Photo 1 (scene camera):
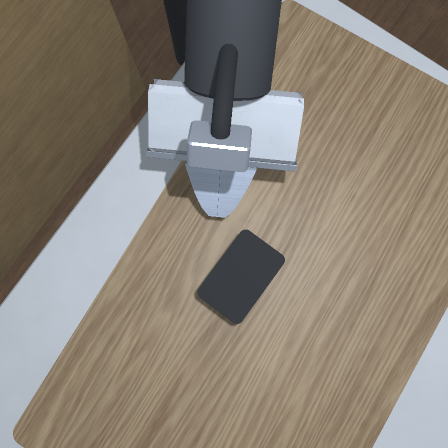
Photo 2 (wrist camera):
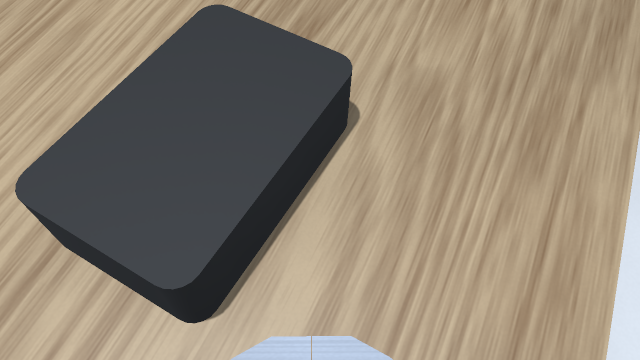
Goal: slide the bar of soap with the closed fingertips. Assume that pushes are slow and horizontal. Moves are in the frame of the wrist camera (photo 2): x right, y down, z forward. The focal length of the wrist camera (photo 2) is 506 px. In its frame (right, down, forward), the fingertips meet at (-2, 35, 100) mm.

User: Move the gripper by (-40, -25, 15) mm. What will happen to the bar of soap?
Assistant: It slides, and turns clockwise by about 25° (seen from above).

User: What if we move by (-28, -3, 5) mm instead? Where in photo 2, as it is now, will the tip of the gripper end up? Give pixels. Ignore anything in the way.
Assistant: (174, 336)
